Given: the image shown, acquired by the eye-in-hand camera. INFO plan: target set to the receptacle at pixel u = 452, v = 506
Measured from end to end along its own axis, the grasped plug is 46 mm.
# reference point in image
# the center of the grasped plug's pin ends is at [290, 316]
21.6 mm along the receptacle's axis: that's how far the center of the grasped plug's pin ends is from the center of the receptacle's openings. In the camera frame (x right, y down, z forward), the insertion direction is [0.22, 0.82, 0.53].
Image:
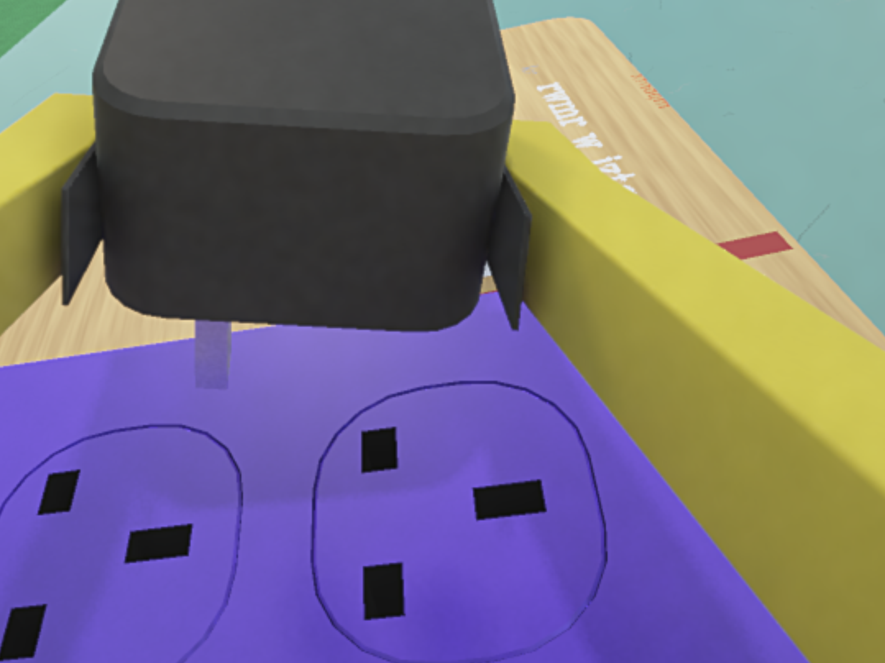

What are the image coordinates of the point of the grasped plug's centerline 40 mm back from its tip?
[305, 67]
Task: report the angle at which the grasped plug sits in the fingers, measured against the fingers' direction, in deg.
71°
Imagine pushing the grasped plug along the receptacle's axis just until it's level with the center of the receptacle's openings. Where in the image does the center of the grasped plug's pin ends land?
[325, 422]
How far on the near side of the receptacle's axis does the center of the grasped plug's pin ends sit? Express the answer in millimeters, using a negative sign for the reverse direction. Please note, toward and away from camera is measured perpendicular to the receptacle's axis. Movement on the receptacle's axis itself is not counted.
-20
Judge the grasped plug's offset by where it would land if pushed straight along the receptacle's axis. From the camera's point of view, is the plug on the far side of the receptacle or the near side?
The far side
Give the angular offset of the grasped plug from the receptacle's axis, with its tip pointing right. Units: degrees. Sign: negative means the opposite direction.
-15
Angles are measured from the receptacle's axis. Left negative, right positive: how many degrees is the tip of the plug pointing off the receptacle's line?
-15°
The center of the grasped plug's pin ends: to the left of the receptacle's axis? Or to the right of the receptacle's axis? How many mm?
left, 14 mm
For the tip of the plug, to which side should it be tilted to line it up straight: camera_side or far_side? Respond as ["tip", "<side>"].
["tip", "camera_side"]
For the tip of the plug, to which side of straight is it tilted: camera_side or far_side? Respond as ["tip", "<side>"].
["tip", "far_side"]
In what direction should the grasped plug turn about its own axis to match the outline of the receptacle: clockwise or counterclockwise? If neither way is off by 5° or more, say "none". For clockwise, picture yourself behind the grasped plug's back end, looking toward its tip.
none
